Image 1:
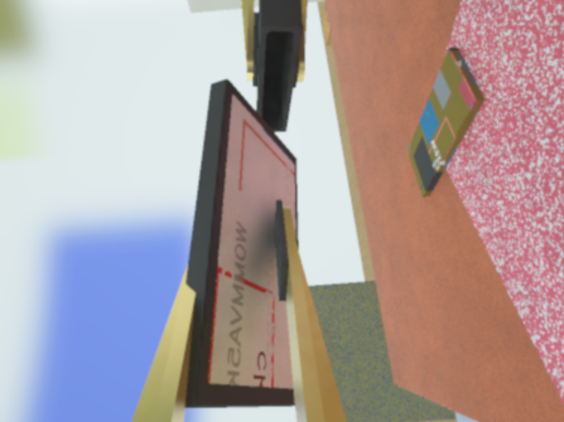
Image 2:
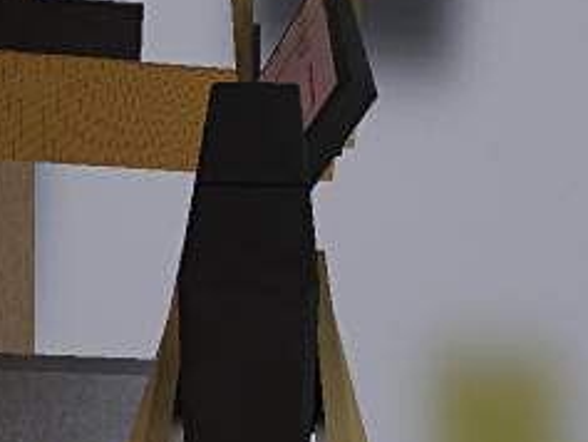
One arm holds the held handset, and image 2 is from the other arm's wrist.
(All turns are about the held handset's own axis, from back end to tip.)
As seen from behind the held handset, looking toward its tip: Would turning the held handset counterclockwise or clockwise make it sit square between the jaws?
Clockwise
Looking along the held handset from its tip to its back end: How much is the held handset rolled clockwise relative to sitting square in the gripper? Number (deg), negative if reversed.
29
